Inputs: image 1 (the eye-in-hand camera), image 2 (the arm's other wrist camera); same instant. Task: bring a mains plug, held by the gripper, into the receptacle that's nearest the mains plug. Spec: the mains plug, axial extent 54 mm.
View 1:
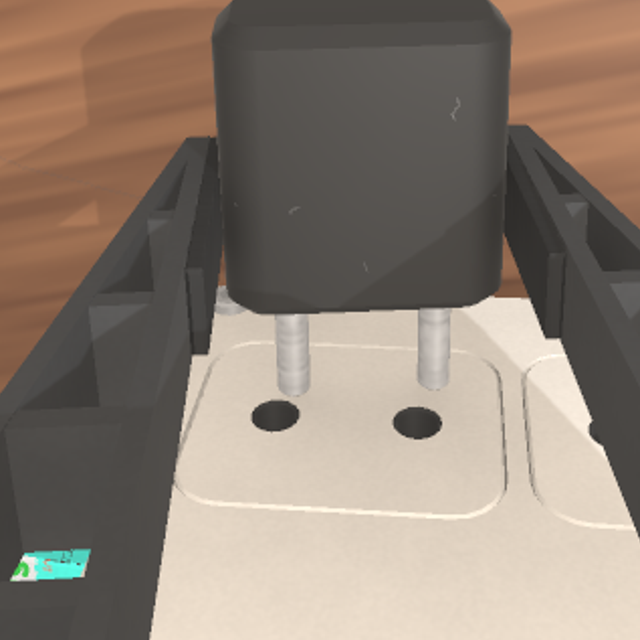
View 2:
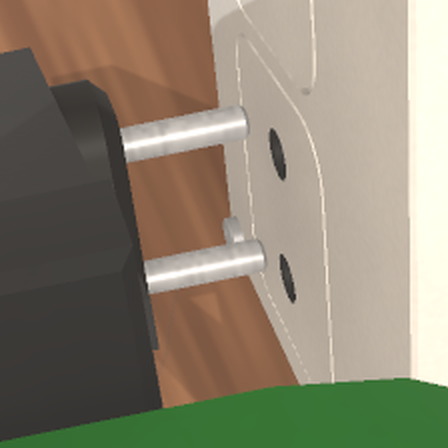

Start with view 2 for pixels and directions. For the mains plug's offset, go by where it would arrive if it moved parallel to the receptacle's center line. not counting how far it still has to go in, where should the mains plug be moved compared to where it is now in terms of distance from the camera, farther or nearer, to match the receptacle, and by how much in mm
nearer, 2.5 mm
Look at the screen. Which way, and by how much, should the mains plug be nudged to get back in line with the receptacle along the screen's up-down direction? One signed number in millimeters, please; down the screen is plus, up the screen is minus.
+4.3 mm
